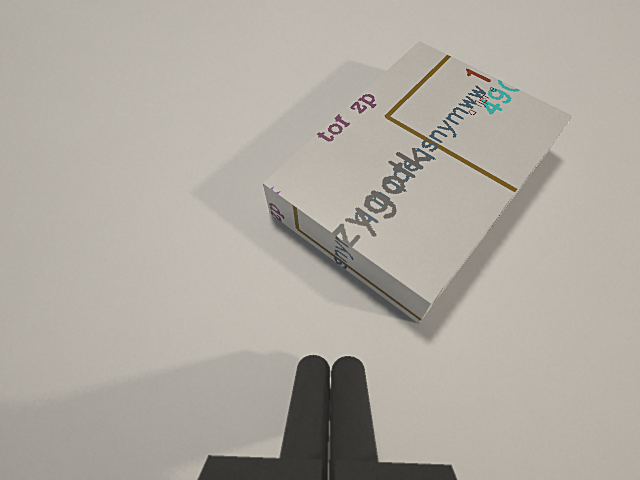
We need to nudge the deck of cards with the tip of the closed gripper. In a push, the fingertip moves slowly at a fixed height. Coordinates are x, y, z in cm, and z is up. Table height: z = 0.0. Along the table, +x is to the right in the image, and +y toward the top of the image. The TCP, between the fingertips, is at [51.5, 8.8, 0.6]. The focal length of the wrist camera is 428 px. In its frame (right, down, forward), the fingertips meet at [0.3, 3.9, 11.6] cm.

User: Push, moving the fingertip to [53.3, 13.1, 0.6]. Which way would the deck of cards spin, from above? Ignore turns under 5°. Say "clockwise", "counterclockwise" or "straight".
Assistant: straight
